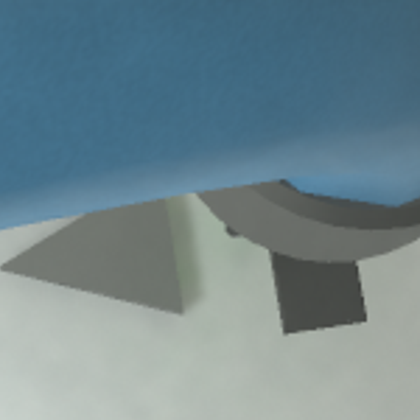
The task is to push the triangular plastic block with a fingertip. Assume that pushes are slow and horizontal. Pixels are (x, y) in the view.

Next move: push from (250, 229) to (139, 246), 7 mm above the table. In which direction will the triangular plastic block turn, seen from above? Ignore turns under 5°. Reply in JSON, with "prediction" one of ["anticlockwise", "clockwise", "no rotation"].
{"prediction": "no rotation"}
